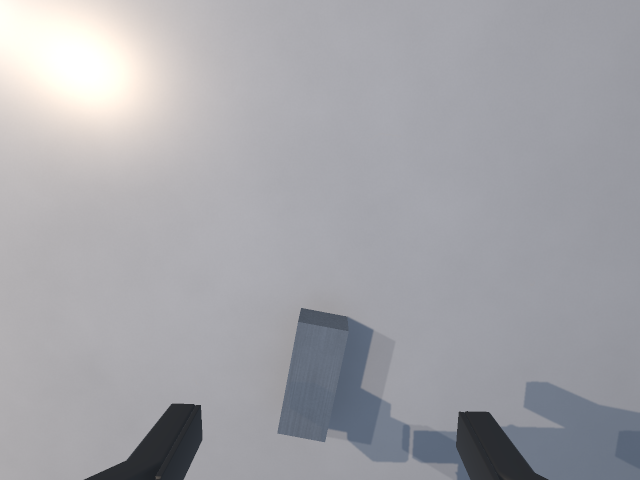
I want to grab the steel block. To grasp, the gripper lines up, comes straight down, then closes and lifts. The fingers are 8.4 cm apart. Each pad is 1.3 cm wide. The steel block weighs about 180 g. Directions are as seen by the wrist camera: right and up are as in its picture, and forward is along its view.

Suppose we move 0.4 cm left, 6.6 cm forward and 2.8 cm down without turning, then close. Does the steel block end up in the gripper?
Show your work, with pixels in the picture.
Open fingertips: (233, 416) and (402, 420)
Their height above the table: 0.6 cm
Way in: clear.
The fingers overlap it by 1.2 cm from their tips.
Width at the pads: 2.2 cm
Once gripped, the pads press on it head-on.
Weight: about 180 g
Center of mass: (312, 373), 2.6 cm horizontally from the middle of where it's gripped
The pads can hold that.
Answer: Yes

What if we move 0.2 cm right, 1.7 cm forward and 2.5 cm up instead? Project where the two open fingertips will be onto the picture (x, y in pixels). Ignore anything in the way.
(221, 334) and (447, 339)
